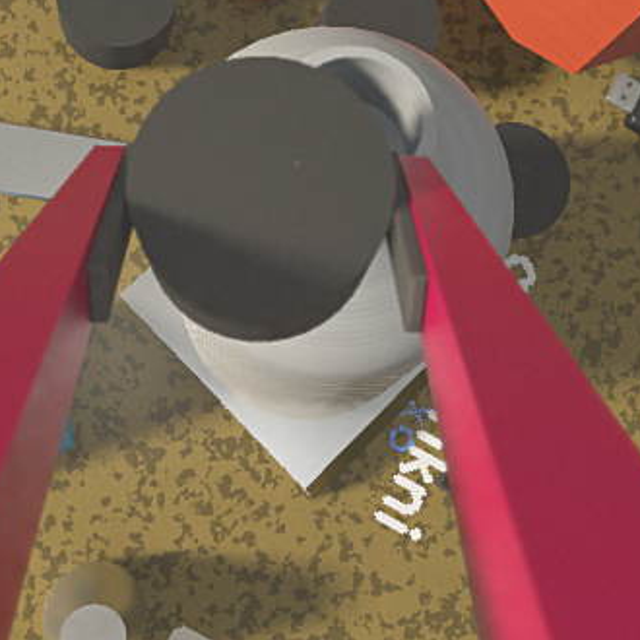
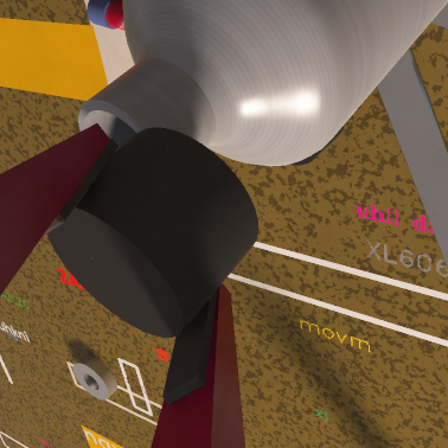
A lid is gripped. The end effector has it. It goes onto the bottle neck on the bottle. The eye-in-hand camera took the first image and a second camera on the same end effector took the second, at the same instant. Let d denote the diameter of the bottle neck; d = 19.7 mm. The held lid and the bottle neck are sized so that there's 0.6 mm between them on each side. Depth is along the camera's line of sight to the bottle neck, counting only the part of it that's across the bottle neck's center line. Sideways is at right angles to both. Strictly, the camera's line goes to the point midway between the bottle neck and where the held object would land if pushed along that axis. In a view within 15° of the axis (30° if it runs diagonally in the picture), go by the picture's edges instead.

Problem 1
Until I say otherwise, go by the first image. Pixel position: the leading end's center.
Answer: (259, 229)

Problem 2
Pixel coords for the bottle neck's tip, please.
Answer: (354, 121)

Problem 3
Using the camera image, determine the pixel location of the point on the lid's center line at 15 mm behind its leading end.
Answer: (261, 192)

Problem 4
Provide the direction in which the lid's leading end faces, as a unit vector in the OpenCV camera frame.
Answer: [-0.04, 0.23, 0.97]

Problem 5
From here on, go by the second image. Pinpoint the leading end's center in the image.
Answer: (192, 193)

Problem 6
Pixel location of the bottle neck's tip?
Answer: (119, 149)

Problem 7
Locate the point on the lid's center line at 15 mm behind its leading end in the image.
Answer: (130, 256)

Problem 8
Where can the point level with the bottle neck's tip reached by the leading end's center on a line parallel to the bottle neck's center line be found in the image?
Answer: (200, 185)

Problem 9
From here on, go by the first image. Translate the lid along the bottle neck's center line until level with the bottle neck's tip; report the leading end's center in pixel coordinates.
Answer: (259, 233)

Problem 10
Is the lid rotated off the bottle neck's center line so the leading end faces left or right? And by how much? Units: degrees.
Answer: 0°

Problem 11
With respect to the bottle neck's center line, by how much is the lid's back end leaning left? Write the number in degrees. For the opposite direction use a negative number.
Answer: 0

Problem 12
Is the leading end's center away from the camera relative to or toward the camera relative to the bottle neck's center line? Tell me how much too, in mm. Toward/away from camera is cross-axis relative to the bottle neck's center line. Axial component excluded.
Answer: toward, 15.3 mm
